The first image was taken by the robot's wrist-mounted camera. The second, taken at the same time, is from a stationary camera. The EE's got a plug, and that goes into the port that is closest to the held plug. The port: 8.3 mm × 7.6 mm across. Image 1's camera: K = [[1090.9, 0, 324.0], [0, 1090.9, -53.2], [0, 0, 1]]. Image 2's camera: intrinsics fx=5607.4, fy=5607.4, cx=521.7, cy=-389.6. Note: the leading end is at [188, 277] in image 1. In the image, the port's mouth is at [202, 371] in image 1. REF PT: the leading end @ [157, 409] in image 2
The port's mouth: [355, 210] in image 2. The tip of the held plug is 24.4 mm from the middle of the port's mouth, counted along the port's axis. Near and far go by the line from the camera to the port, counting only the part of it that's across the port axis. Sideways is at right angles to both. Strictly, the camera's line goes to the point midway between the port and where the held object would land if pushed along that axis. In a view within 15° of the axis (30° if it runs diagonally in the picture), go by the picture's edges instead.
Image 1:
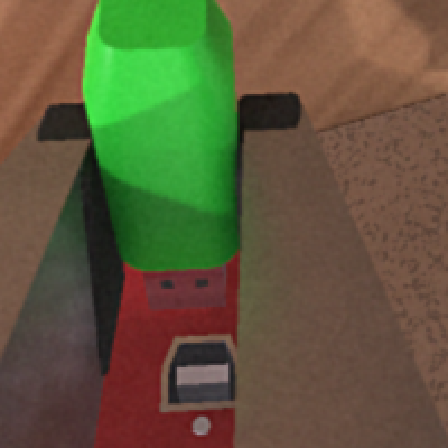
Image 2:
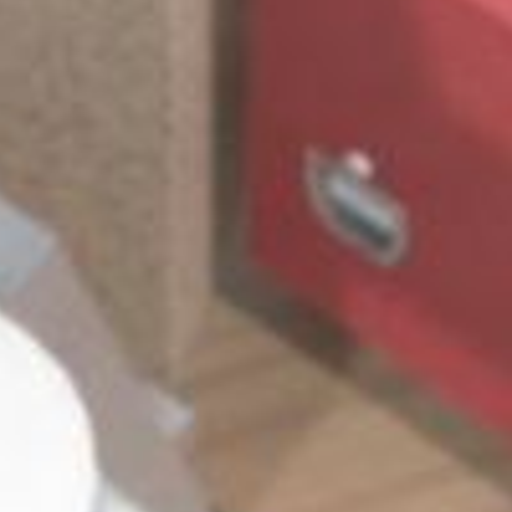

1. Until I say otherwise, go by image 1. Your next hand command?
It's lined up and straight, so guide it straight in.
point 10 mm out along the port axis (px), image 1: [197, 336]
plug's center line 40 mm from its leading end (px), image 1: [157, 41]
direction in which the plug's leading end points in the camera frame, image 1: [-0.02, 0.69, 0.72]
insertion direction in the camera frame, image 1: [-0.02, 0.69, 0.72]
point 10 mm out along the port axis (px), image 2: [275, 290]
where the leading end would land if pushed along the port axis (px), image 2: [354, 210]
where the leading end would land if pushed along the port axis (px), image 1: [202, 371]
